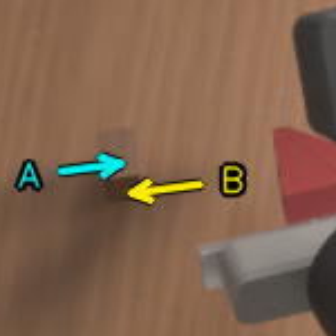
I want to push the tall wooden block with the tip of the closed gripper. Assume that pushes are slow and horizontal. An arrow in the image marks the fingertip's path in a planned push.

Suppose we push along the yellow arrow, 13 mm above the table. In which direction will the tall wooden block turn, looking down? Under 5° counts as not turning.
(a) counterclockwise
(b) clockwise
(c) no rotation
b
